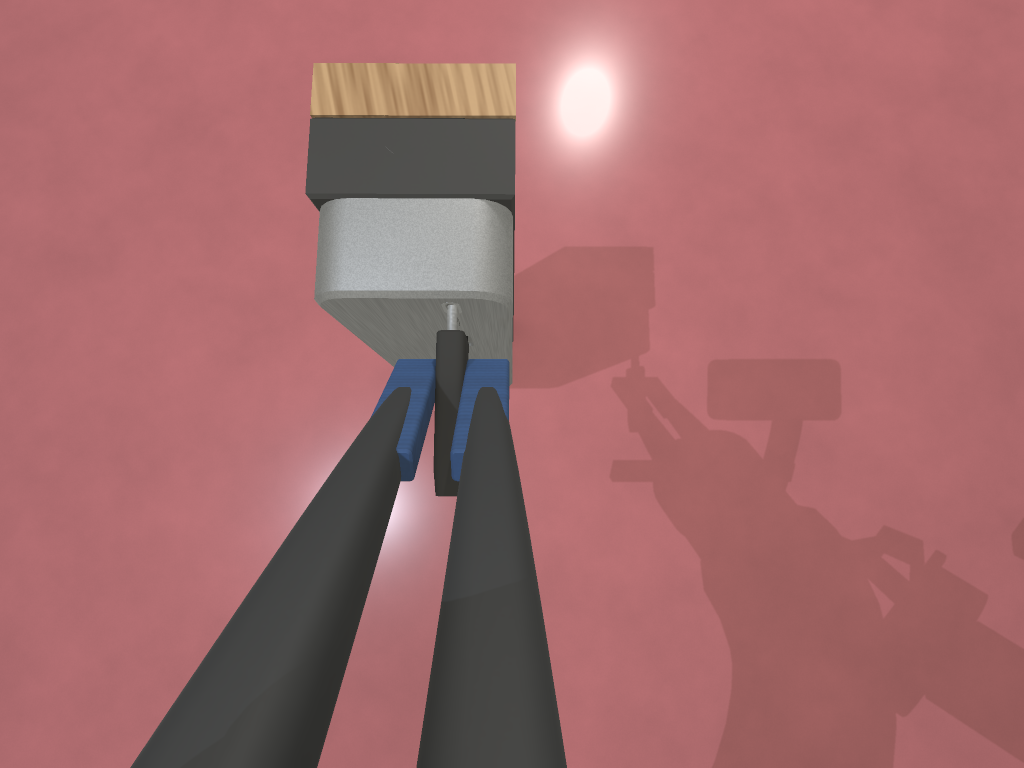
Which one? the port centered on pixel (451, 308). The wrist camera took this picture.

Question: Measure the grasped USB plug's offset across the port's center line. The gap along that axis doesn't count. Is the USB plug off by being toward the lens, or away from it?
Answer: Toward the lens, 14.6 mm.
